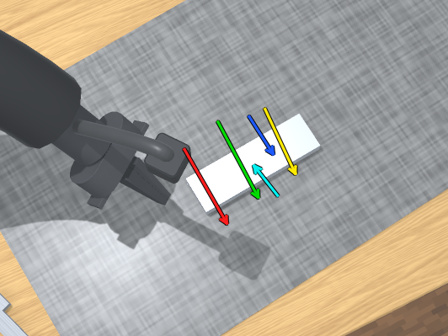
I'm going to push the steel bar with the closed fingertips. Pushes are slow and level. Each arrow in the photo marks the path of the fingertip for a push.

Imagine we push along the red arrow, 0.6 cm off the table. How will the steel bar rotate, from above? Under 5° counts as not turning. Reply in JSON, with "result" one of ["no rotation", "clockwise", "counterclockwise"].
{"result": "counterclockwise"}
